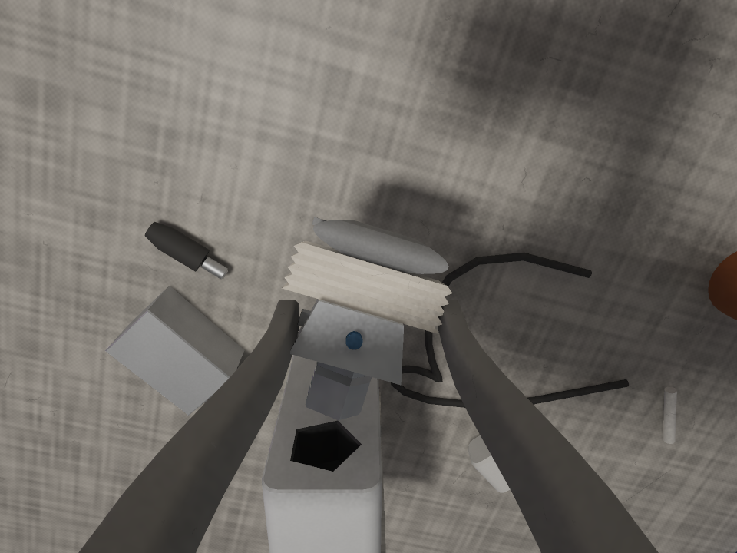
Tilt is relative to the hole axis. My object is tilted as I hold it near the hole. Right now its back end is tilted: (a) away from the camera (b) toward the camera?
a

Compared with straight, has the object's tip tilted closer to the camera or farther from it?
Closer to the camera.

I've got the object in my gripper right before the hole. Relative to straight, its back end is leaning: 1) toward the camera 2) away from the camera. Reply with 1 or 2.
2

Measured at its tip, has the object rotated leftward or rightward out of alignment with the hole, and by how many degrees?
Leftward, 19°

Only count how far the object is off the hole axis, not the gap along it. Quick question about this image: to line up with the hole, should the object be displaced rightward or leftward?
It should be displaced leftward.
